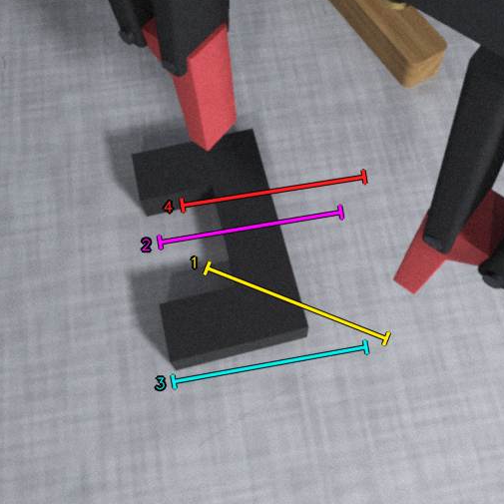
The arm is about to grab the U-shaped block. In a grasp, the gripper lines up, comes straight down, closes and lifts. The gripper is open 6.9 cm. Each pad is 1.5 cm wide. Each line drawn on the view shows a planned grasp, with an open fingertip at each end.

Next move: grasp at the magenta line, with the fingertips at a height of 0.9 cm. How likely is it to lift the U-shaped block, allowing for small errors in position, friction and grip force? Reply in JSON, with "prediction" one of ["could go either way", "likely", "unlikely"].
{"prediction": "likely"}
